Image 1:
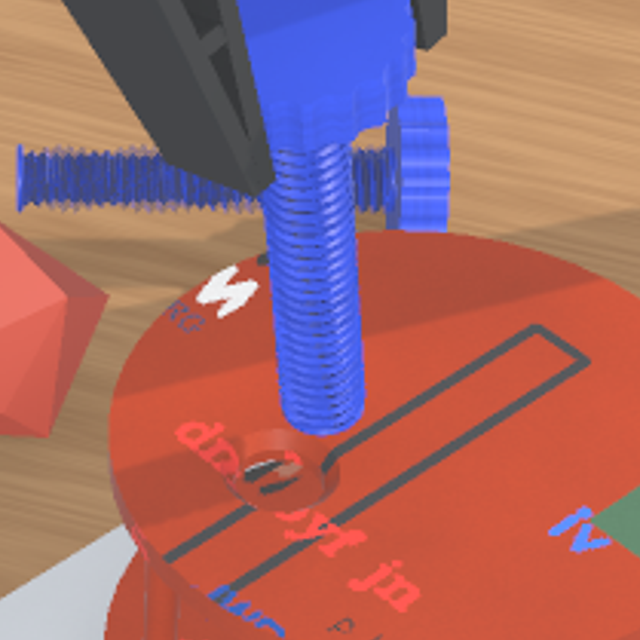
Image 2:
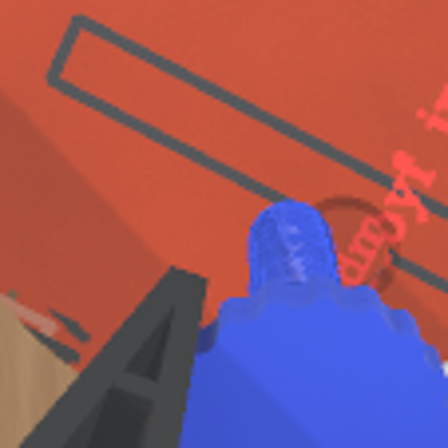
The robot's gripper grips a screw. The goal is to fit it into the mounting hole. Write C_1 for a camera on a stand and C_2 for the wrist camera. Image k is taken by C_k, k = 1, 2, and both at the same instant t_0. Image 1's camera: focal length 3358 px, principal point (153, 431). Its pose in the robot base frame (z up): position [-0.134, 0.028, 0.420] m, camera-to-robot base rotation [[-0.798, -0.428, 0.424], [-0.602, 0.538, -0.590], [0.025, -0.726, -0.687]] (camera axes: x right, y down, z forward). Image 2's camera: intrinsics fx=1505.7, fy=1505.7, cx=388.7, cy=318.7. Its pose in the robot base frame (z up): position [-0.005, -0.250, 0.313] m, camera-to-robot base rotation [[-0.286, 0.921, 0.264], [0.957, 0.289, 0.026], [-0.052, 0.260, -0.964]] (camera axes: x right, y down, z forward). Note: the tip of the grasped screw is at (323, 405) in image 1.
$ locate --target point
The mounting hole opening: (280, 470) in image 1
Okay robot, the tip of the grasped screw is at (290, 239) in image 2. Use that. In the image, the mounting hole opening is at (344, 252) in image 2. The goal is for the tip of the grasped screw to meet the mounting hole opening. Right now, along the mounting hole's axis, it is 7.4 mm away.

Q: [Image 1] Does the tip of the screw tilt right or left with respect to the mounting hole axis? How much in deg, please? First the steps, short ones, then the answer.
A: Tip at (323, 405)
50 mm back along its center line: (304, 149)
If it were straight, that would be at (346, 118)
The difference has a component of 39.7 px left
At about 7.88 px/mm, that's 39.7 / 7.88 = 5.0 mm
Its rear end leans asin(5.0 / 50) = 6° that way, so its tip points right
Answer: Right, 6°
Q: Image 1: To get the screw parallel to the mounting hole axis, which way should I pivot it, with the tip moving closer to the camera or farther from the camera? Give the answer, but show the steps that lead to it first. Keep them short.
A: Tip at (323, 405)
50 mm back along its center line: (304, 149)
If it were straight, that would be at (346, 118)
The difference has a component of 29.4 px closer to the camera
At about 4.89 px/mm, that's 29.4 / 4.89 = 6.0 mm
Its rear end leans asin(6.0 / 50) = 7° that way, so its tip points farther from the camera
Answer: Closer
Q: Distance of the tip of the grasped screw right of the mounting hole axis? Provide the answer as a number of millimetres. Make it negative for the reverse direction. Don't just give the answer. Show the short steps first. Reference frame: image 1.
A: Tip at (323, 405), mounting hole at (280, 470)
Gap along the axis ≈ 7.4 mm
Pushed straight in, it lands at (320, 444)
Its miss has a component of 37.4 px right
Scale that way ≈ 7.22 px/mm
Offset = 37.4 / 7.22 = 5.2 mm
Answer: 5.2
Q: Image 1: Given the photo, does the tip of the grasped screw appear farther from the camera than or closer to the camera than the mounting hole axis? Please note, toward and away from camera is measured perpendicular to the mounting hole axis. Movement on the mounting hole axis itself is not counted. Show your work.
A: Image 1: tip at (323, 405), mounting hole at (280, 470)
Image 2: tip at (290, 239), mounting hole at (344, 252)
Let g be the gap along the axis, d the offset away from image 1's camera, and s the offset to the right in image 1
s ≈ 5.2 mm
In image 1 it looks 9.3 mm out along the axis: 0.72 g + 0.69 d - 0.01 s = 9.3
In image 2 it looks -7.8 mm across the axis (right is positive): -0.81 d - 0.59 s = -7.8
Solving: g = 7.4 mm, d = 5.8 mm
Answer: Farther
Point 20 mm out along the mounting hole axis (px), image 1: (288, 363)
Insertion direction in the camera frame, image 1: [-0.03, 0.73, 0.69]
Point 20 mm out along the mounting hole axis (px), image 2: (332, 284)
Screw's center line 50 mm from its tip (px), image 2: (303, 361)
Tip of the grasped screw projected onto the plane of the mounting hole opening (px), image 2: (296, 228)
